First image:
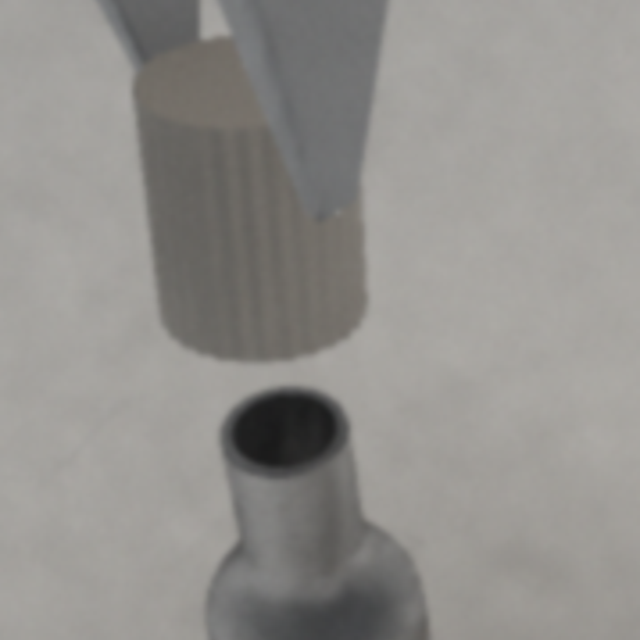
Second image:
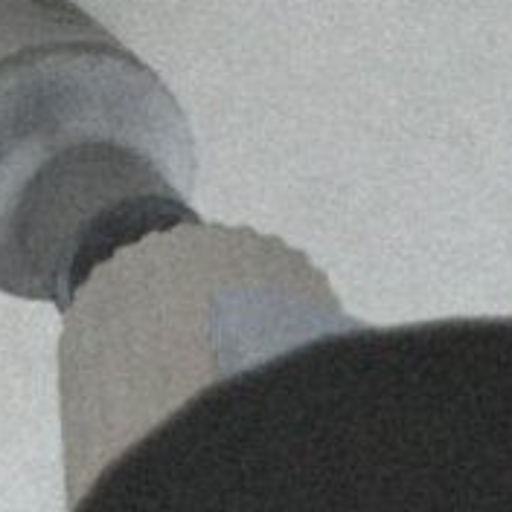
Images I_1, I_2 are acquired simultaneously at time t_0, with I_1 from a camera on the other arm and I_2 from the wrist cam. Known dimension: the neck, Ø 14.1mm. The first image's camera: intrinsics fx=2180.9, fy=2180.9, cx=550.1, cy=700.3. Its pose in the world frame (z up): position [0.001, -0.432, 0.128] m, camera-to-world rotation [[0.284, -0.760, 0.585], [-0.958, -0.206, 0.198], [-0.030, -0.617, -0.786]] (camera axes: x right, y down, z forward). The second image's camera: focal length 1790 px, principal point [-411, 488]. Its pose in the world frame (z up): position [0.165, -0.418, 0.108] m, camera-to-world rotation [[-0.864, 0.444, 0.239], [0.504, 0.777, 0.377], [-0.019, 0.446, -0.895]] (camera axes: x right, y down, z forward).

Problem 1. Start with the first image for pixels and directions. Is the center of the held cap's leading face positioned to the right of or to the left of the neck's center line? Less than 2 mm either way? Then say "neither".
neither

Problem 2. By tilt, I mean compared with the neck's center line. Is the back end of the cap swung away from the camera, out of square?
Yes

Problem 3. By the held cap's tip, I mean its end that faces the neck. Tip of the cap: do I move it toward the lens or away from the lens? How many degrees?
Away from the lens, 11°

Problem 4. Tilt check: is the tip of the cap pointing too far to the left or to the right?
left

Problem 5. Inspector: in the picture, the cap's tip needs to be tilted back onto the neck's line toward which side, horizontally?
Right

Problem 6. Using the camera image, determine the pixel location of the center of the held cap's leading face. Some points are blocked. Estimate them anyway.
[264, 309]

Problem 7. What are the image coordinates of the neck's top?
[284, 429]

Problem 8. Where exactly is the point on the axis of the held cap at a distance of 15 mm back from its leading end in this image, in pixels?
[252, 173]

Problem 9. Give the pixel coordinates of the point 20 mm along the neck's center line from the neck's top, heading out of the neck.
[259, 287]

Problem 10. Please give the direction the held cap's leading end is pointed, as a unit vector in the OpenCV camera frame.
[-0.01, 0.76, 0.65]

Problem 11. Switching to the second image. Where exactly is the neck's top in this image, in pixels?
[136, 275]

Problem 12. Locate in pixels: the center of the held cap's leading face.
[197, 346]

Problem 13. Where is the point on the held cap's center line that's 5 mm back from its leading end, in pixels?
[204, 379]

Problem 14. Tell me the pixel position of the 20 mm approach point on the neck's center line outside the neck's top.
[204, 364]

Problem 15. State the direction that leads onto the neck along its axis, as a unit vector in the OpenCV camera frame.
[0.02, -0.45, 0.89]

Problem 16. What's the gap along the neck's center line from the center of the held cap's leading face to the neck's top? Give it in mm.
17.6 mm

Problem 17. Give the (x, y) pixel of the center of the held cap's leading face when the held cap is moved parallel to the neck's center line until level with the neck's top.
[139, 270]

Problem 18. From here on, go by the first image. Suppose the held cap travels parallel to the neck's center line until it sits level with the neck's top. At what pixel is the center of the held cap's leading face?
[286, 432]
